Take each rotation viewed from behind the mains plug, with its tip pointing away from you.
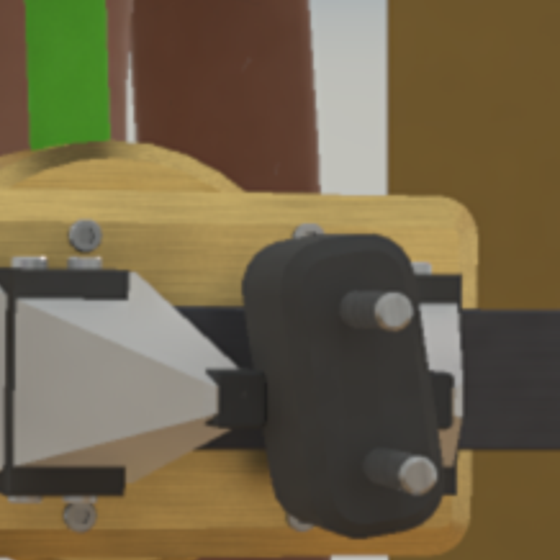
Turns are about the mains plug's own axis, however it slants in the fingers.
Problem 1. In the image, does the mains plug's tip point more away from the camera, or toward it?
Toward

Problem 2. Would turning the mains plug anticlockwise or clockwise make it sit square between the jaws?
Anticlockwise

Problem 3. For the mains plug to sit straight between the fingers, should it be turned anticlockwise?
Yes
